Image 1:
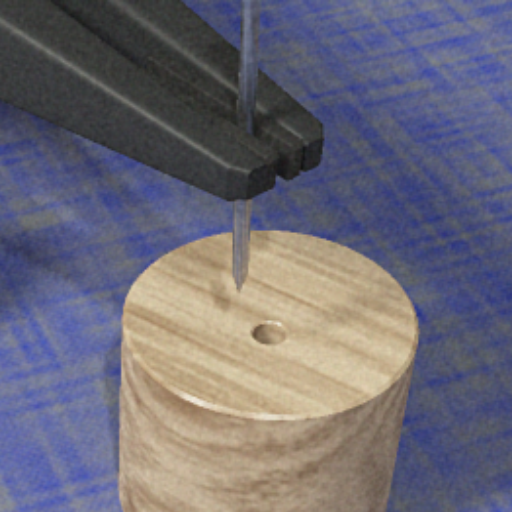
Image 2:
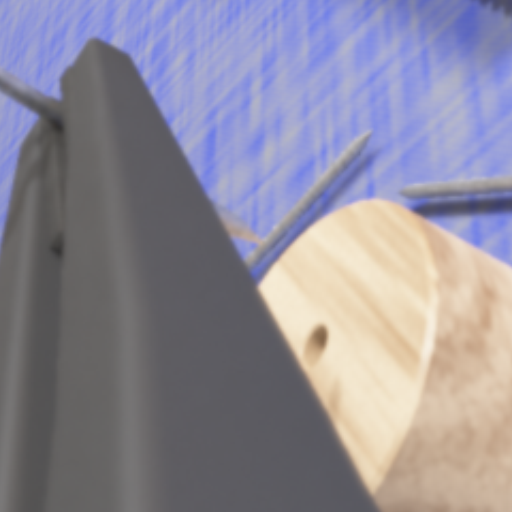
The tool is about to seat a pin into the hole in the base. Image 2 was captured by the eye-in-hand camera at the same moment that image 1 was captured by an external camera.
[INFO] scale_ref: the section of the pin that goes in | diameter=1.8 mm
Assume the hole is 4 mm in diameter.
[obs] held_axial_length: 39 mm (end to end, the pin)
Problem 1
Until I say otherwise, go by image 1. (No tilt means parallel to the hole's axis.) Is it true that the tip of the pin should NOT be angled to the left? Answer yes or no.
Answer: no
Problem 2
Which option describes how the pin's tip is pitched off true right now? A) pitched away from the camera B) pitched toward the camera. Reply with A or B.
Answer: A
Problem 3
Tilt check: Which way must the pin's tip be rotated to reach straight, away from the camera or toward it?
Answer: The tip must be rotated 3° toward the camera.
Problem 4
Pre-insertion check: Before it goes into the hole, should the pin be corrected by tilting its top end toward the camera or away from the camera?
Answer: Its top end should be tilted 3° away from the camera.
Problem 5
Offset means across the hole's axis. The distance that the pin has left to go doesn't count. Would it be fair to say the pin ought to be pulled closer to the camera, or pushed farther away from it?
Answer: pushed
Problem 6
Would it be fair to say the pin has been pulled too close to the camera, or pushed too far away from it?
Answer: pulled
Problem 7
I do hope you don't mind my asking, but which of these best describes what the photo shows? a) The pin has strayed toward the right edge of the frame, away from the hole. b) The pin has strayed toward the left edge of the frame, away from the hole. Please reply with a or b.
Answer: b
